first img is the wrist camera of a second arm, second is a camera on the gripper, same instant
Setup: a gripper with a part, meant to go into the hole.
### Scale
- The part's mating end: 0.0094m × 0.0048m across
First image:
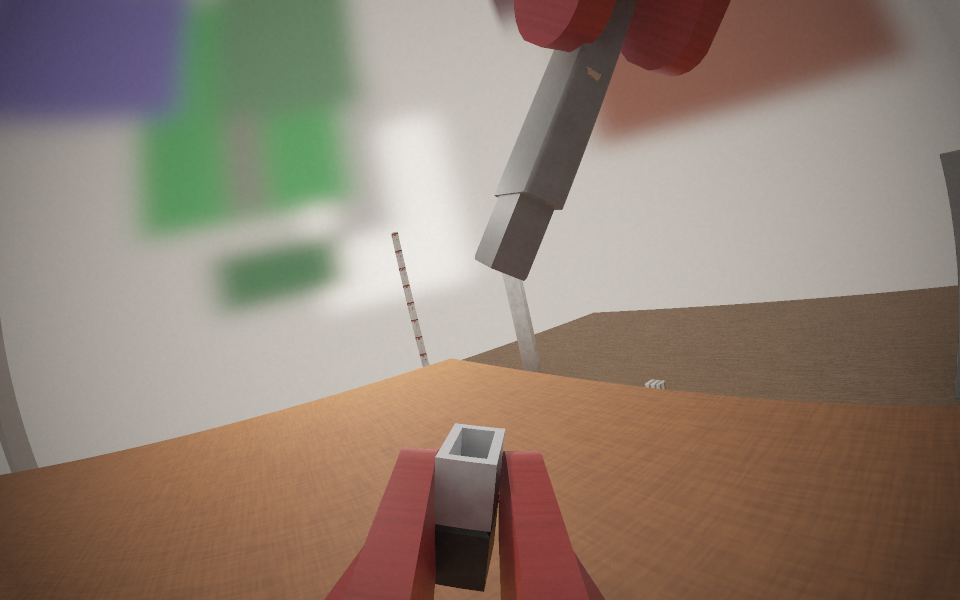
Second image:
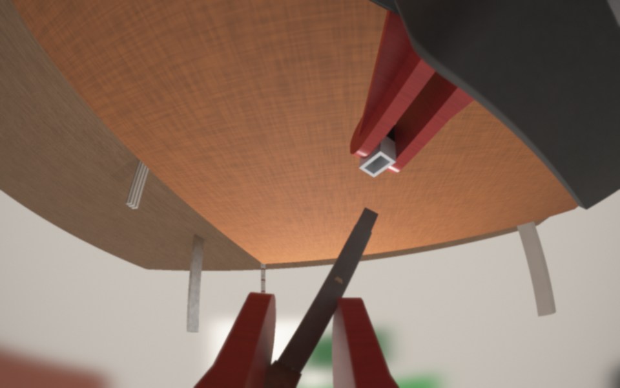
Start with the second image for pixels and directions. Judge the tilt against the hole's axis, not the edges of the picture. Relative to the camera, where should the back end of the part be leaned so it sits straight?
Away from the camera

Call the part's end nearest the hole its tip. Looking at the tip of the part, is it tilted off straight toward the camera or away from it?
Away

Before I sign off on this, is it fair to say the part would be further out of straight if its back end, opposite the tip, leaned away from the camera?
No

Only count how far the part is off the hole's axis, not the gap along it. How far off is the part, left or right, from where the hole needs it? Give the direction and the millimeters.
2 mm left

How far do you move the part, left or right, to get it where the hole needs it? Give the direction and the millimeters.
2 mm right

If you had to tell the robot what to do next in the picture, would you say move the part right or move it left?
I'd say move it right.

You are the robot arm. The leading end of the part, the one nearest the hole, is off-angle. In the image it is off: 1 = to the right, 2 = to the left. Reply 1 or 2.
1

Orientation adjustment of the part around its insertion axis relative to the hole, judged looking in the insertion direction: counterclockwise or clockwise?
clockwise

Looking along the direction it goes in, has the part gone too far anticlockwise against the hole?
Yes

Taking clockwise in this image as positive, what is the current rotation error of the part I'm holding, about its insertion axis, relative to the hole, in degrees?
-23°

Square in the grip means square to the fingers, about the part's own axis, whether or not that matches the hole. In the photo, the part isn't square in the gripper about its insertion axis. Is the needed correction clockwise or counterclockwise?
Counterclockwise

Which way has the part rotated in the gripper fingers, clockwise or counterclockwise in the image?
Clockwise

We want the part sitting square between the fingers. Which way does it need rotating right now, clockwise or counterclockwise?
It needs rotating counterclockwise, by 9°.
